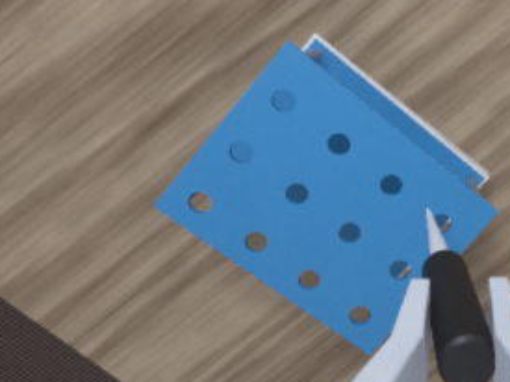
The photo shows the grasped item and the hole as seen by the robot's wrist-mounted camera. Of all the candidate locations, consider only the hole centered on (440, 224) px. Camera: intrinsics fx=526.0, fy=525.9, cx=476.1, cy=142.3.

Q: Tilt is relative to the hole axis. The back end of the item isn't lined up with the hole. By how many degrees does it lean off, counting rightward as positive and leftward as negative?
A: +4°

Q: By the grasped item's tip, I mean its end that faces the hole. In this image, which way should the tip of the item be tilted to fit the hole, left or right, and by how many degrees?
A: Right, 4 degrees

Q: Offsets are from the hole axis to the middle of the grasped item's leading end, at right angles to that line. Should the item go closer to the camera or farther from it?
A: Farther

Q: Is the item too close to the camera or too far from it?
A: Too close

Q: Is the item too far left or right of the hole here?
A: left
